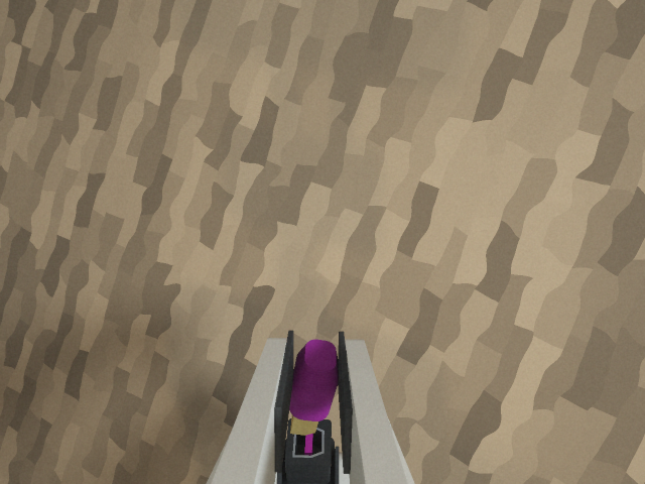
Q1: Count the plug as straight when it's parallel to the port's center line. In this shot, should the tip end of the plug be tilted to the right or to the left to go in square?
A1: It should be tilted to the right.
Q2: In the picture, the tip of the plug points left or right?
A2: left
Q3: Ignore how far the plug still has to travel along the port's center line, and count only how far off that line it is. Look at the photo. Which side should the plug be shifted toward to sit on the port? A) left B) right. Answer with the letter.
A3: B
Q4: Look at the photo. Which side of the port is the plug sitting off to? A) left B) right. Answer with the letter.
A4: A
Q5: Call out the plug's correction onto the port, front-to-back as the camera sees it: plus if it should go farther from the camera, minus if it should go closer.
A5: -1 mm
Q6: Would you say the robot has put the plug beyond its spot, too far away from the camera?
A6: Yes
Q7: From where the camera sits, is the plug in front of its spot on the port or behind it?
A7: behind
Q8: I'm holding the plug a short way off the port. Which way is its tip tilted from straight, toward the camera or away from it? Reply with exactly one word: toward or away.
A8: toward
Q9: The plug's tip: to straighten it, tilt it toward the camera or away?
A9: Away, by 3°.
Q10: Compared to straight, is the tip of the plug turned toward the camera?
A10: Yes
